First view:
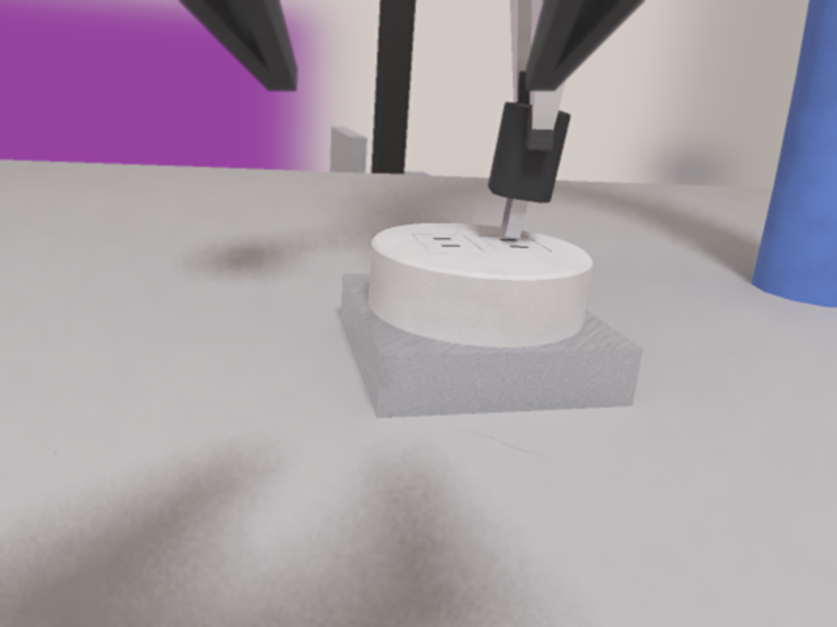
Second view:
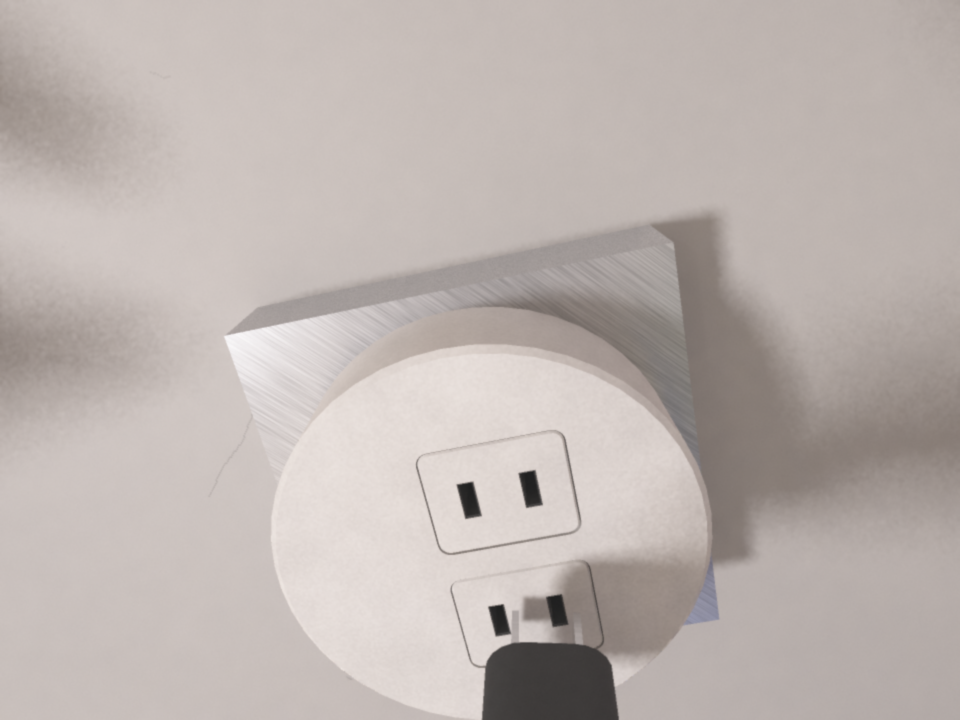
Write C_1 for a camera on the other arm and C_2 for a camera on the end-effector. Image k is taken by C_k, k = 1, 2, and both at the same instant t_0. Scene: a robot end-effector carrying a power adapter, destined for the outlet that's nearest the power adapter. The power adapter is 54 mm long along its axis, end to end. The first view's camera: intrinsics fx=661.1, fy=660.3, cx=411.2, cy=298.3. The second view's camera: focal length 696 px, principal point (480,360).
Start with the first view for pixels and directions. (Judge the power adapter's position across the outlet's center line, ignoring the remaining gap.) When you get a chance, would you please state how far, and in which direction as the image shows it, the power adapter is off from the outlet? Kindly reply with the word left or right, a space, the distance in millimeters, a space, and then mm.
left 2.2 mm

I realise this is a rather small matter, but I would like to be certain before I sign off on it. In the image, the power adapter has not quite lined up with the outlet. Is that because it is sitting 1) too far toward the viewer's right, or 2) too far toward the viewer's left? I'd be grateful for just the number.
2

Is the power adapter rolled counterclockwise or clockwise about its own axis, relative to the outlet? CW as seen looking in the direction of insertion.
Clockwise

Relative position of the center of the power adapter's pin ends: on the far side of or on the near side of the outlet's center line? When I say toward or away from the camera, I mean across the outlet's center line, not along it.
Far side

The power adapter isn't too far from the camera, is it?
Yes, it is.

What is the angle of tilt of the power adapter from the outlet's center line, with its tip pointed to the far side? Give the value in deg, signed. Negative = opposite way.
2.0

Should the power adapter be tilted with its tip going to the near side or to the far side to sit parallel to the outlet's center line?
Near side

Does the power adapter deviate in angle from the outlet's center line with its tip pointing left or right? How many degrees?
Left, 5.5 deg

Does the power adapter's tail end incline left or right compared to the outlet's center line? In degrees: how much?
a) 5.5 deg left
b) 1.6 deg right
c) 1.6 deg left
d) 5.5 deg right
d

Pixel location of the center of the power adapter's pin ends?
(509,233)

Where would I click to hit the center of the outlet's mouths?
(513,243)

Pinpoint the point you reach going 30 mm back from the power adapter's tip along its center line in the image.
(524,165)

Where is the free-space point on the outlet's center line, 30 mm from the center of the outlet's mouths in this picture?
(522,174)

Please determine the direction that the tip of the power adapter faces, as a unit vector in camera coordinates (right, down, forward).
[-0.16, 0.92, 0.35]

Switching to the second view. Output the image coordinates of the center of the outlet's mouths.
(528,615)

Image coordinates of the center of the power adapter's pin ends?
(545,621)

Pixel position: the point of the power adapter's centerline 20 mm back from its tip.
(548,703)

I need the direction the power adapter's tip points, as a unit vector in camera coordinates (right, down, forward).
[0.06, -0.42, 0.90]

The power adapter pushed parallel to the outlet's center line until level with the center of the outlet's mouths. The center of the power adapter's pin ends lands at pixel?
(544,609)

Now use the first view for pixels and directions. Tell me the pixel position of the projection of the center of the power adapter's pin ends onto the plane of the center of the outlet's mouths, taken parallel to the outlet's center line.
(508,241)
